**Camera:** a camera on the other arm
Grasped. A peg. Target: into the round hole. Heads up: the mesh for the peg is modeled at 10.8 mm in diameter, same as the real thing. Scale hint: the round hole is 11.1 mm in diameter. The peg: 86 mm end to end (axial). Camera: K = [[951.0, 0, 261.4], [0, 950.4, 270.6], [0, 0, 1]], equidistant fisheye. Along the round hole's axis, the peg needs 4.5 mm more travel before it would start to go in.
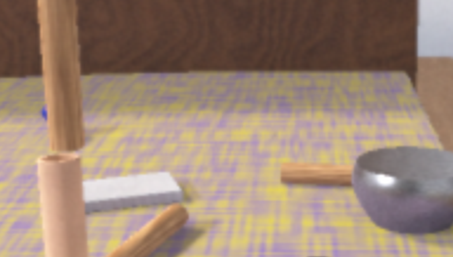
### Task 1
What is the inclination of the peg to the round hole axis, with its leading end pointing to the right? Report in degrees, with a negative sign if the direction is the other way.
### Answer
1

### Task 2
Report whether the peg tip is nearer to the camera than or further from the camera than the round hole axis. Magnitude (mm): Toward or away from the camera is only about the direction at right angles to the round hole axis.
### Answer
Unclear from this view: probably between 13.0 mm nearer and 4.0 mm further. I'd look again from closer, or from another side.

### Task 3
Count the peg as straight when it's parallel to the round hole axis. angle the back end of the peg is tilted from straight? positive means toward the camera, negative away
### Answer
+11°

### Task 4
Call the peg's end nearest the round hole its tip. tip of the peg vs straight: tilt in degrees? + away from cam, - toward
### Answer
+11°

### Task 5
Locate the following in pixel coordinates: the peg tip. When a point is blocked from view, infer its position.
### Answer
[67, 145]

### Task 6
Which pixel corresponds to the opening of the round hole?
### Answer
[59, 157]

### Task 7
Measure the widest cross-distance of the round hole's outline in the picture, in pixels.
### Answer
36 px

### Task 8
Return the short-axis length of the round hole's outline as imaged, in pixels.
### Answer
7 px

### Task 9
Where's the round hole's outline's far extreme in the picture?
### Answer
[58, 154]

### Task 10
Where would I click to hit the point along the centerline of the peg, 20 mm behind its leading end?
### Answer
[62, 82]

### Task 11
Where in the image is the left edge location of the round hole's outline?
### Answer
[41, 159]

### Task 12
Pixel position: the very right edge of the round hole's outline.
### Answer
[76, 156]

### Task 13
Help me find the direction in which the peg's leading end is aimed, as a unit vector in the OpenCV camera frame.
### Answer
[0.00, 0.88, 0.48]

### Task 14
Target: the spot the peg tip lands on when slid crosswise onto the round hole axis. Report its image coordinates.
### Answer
[57, 143]

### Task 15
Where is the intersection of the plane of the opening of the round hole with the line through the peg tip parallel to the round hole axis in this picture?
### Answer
[68, 160]

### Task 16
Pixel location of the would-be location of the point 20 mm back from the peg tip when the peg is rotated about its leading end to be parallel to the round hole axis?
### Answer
[63, 79]
